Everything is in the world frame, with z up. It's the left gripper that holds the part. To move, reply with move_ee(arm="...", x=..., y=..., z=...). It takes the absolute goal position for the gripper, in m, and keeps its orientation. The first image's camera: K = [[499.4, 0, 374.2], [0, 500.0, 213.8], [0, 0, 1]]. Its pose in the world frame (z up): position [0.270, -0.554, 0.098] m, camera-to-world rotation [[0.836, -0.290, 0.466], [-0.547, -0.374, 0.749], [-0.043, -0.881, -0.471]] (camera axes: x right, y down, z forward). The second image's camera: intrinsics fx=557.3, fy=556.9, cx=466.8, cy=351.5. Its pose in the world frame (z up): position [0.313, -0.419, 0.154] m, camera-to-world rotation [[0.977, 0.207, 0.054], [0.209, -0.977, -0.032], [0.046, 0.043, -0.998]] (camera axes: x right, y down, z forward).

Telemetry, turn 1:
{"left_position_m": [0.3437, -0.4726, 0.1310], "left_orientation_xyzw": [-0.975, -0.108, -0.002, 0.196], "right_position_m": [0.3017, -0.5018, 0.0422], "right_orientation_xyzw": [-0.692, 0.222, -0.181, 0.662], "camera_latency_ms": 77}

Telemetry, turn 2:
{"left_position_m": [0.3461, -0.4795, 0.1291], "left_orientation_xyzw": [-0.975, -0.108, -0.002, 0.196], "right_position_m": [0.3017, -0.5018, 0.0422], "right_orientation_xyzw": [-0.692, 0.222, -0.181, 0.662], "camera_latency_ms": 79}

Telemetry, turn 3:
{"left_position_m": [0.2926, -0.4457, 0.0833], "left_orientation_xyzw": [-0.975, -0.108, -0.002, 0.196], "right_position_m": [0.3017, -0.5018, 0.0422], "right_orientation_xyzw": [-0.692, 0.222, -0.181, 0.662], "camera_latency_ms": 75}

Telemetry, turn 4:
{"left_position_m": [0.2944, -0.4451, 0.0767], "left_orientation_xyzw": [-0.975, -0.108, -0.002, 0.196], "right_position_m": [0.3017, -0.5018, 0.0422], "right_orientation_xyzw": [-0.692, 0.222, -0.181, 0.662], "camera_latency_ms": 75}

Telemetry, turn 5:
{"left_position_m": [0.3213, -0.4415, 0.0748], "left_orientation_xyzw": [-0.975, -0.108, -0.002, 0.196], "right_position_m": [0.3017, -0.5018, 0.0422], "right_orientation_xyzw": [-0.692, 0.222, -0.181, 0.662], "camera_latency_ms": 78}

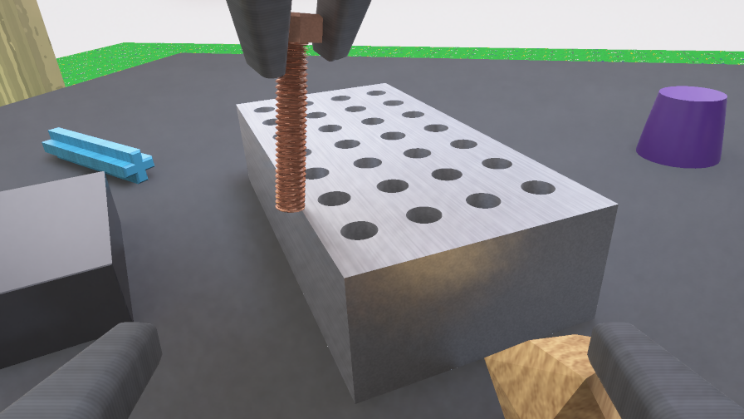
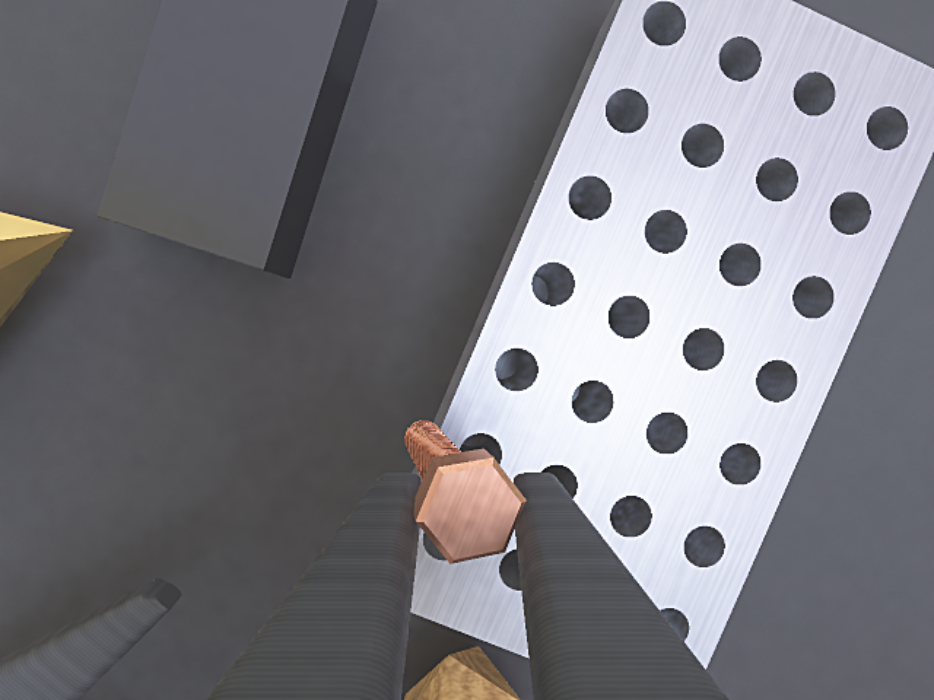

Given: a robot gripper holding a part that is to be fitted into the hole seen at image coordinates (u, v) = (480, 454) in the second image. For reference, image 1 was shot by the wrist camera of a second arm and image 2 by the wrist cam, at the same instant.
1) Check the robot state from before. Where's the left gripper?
[0.3213, -0.4415, 0.0748]
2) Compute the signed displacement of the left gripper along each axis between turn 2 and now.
[-0.0248, 0.0380, -0.0543]
